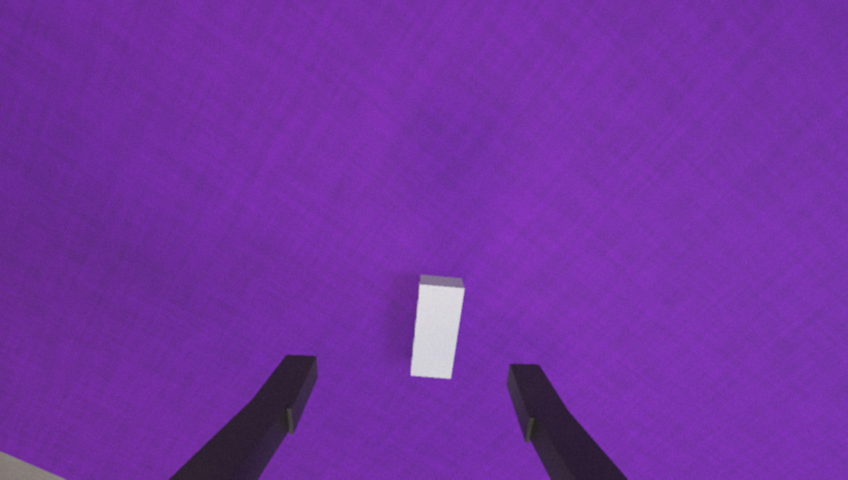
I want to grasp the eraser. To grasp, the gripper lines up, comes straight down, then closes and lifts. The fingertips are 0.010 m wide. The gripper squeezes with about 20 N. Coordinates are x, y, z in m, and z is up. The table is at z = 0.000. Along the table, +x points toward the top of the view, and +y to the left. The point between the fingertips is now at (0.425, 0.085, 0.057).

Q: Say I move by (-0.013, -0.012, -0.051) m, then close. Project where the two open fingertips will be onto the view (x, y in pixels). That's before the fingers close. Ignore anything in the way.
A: (372, 320) and (505, 326)

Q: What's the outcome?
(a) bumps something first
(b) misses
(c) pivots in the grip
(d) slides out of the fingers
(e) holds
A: e
